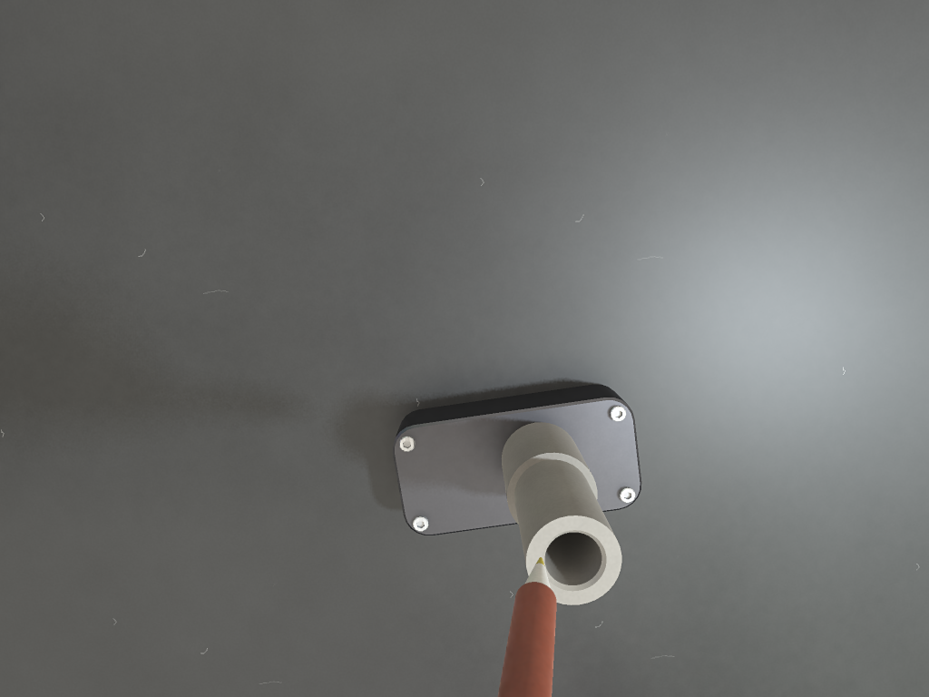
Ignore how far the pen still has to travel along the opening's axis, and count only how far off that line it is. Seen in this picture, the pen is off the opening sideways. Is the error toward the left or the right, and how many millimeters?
Toward the left, 6.7 mm

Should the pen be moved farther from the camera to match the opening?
Yes

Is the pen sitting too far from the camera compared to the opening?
No

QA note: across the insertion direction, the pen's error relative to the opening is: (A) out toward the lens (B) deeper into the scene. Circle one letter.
A

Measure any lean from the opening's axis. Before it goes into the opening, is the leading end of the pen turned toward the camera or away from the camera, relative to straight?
away

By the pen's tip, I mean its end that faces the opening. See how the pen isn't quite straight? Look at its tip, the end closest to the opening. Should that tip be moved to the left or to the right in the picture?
Left

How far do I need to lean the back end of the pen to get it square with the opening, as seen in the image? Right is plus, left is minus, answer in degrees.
8.9°
